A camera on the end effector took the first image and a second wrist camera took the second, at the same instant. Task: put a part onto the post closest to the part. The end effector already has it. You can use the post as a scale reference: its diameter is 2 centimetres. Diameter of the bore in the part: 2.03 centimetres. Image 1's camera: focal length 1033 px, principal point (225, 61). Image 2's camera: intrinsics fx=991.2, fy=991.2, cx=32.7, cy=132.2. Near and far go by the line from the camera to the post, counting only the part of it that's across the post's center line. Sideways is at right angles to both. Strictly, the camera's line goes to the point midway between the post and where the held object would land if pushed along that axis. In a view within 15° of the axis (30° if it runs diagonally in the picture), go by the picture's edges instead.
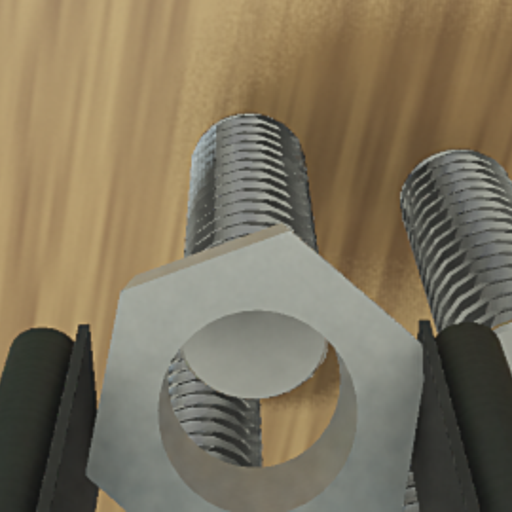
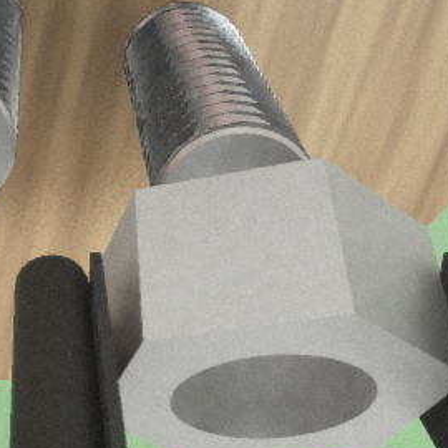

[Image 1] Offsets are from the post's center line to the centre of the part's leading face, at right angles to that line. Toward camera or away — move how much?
1 mm away from the camera.

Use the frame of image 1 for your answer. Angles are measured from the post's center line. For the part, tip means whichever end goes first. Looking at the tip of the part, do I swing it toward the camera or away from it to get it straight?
Toward
